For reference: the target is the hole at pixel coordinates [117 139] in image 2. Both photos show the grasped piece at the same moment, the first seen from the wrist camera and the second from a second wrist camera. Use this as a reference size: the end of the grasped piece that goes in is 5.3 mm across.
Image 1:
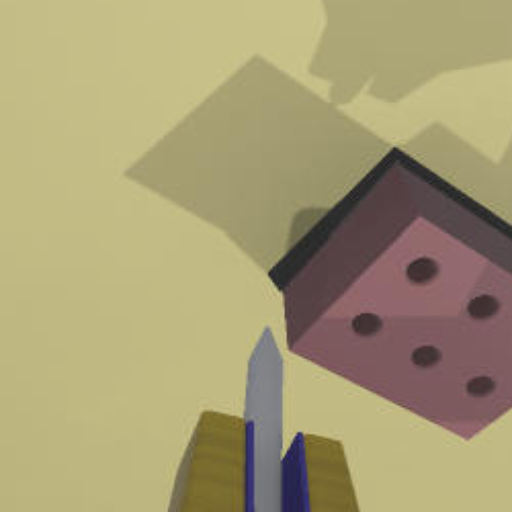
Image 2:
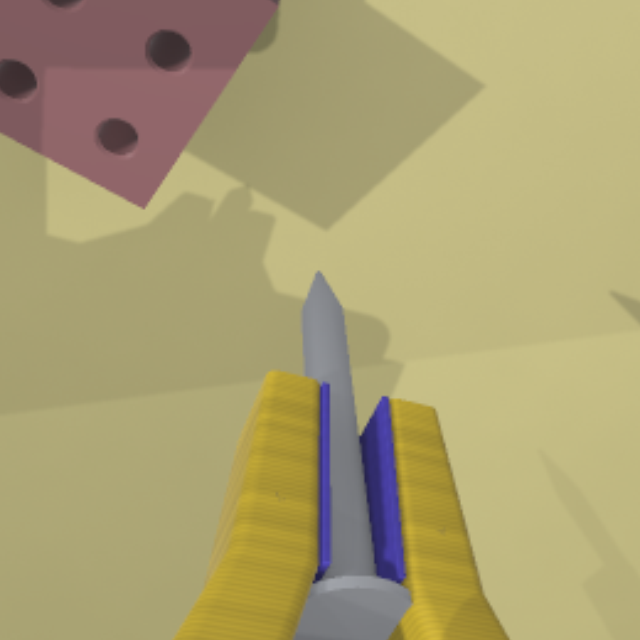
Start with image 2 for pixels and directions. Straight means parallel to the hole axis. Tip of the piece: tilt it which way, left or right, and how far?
4° to the right
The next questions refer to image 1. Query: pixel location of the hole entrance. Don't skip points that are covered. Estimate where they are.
(422, 271)
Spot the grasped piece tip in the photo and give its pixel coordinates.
(267, 328)
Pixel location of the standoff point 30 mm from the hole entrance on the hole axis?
(464, 383)
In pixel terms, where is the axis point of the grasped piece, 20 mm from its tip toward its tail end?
(262, 425)
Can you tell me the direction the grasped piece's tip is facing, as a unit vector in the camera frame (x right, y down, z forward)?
[0.06, -0.58, 0.81]
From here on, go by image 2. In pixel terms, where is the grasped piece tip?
(318, 273)
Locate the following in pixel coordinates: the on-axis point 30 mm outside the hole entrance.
(61, 250)
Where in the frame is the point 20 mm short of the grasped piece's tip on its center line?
(328, 384)
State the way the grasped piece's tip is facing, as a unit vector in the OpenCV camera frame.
[-0.06, -0.54, 0.84]
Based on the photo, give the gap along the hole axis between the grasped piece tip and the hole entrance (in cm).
2.5
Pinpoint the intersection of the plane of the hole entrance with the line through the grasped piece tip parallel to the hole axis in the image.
(320, 180)
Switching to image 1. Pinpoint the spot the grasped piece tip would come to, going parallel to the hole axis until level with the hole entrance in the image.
(262, 241)
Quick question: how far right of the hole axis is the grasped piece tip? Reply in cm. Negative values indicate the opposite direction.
-2.9
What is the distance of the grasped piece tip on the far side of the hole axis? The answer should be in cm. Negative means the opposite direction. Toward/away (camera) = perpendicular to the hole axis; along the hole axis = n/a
-1.5
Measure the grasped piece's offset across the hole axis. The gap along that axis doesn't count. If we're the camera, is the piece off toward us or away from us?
toward us
